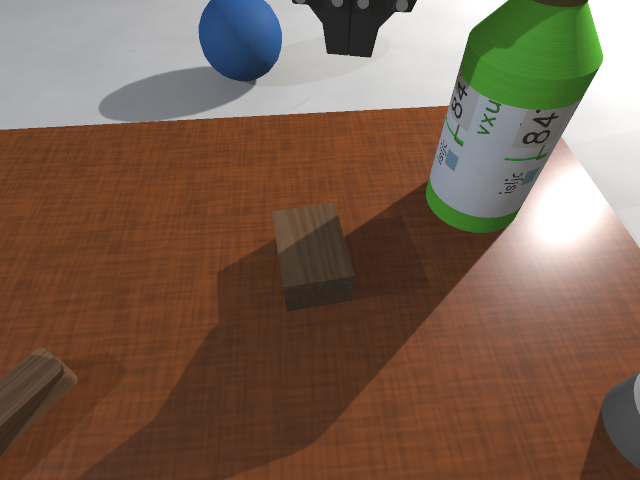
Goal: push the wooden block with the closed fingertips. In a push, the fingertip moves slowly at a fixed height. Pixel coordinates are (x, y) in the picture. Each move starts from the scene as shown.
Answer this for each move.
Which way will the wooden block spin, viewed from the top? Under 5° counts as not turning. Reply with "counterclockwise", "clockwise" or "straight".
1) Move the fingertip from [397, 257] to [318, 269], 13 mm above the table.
clockwise
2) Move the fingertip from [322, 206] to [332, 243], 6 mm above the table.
clockwise
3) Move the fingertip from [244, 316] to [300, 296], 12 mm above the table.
counterclockwise
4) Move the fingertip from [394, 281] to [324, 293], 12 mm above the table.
clockwise
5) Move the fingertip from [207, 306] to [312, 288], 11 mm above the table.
counterclockwise
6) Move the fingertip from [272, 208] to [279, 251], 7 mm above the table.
counterclockwise
